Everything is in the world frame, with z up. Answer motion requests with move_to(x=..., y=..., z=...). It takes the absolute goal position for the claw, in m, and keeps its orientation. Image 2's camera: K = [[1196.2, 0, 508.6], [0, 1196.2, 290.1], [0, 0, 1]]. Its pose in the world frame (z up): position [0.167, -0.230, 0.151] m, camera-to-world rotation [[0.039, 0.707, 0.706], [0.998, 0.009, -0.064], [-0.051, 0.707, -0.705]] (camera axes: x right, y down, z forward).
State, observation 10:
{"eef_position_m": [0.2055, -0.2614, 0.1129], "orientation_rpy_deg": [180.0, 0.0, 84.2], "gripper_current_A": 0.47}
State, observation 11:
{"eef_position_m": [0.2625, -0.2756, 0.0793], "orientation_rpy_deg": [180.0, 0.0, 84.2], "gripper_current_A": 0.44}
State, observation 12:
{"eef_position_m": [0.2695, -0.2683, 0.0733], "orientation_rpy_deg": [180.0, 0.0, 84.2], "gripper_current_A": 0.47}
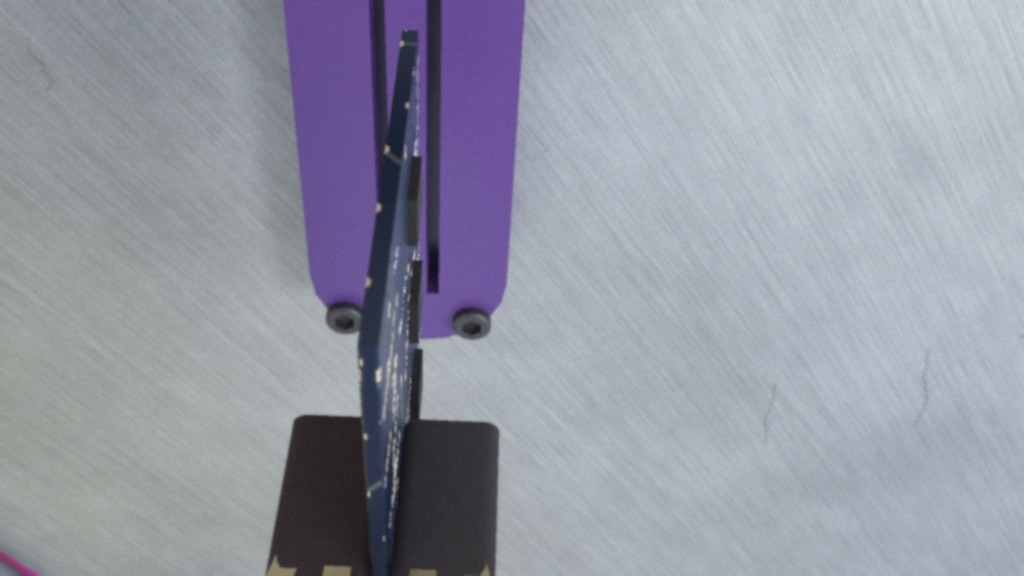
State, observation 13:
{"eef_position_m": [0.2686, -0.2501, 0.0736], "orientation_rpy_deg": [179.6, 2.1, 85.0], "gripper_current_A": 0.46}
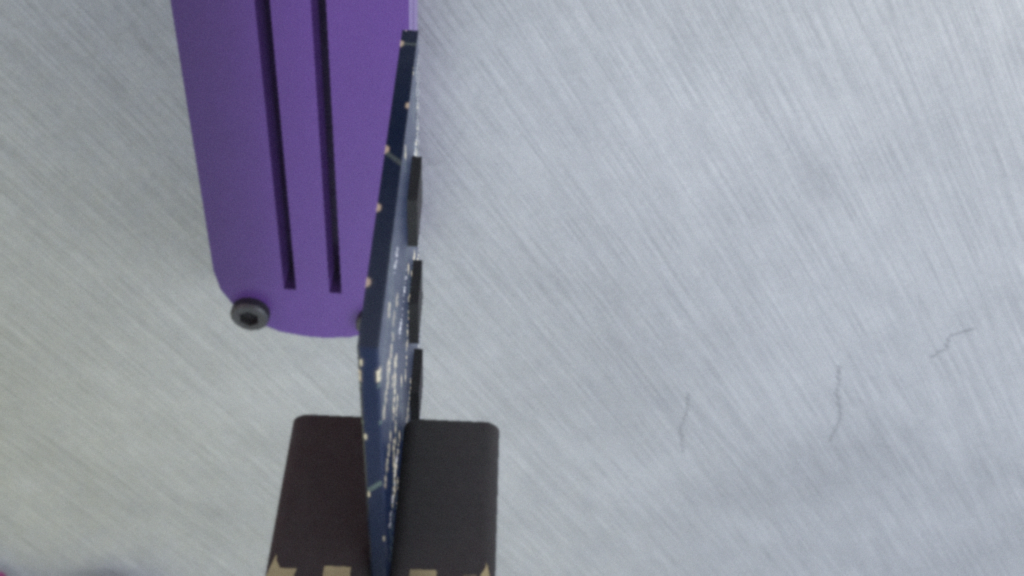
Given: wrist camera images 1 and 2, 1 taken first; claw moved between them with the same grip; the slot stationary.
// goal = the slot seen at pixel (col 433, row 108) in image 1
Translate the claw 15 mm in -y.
move_to(x=0.2686, y=-0.2651, z=0.0736)
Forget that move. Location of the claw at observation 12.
[0.2695, -0.2683, 0.0733]
